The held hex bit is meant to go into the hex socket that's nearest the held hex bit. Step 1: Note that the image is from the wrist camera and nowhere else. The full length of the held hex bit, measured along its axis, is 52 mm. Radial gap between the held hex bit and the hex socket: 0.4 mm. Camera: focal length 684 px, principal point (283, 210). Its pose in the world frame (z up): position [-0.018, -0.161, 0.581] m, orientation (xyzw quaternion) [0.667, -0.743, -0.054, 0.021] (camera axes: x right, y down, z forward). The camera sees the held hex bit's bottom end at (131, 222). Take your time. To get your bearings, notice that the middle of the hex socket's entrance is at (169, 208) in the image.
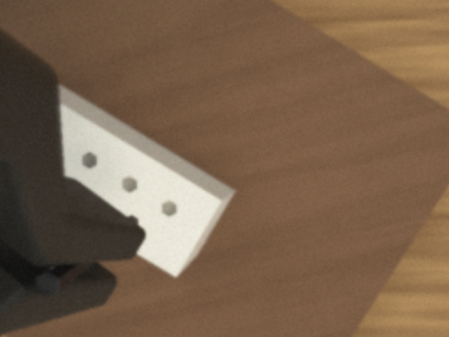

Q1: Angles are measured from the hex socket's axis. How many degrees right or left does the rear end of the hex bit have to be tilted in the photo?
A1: 2° left.

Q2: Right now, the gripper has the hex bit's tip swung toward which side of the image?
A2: Left

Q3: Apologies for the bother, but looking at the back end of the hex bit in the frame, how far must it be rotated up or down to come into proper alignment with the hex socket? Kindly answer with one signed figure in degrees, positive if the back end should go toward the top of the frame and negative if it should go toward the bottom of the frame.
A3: +2°

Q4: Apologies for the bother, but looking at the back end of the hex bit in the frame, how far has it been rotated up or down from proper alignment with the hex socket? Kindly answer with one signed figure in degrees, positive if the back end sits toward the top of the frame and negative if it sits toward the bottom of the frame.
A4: -2°

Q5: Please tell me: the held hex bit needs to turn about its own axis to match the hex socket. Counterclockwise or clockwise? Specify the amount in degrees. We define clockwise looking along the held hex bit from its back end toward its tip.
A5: 1° counterclockwise

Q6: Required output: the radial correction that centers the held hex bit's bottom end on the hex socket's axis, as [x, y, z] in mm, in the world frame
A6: [-0.5, -1.5, 0.0]

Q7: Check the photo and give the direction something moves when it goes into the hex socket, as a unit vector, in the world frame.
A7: [0.00, 0.00, -1.00]

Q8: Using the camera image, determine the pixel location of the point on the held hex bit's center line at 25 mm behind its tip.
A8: (100, 246)

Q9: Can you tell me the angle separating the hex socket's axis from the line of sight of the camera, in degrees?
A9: 13

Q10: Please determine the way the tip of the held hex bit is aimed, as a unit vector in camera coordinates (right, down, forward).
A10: [0.00, -0.14, 0.99]

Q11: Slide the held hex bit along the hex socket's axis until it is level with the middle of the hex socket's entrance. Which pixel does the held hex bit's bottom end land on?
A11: (163, 207)

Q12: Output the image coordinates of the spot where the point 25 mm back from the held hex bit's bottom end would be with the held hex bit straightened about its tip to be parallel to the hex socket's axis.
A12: (93, 241)

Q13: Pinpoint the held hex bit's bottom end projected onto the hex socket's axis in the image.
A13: (139, 224)
